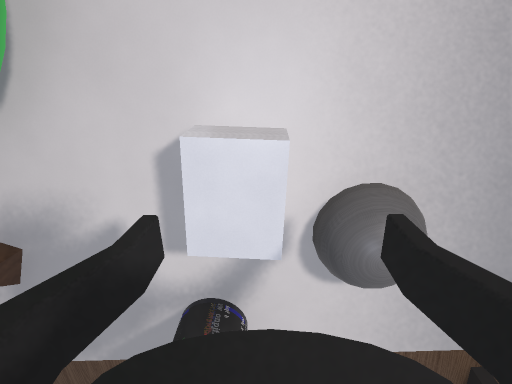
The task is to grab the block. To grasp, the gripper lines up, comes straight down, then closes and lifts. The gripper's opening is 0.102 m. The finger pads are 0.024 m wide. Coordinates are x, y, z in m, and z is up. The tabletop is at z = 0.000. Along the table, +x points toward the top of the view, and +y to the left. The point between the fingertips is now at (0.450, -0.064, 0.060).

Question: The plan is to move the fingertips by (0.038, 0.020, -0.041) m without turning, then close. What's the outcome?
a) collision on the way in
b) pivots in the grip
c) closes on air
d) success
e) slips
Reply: d
